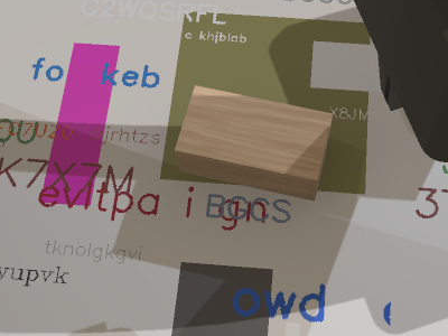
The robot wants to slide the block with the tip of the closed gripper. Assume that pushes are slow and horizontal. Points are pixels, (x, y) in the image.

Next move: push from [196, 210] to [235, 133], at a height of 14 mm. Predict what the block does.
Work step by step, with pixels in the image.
In the image, it goes mostly up.
The center of mass is at [254, 143].
The push's line passes left of the center of mass.
Pushing up, left of the center of mass, turns it clockwise.
Answer: It slides, and turns clockwise by about 40° (seen from above).
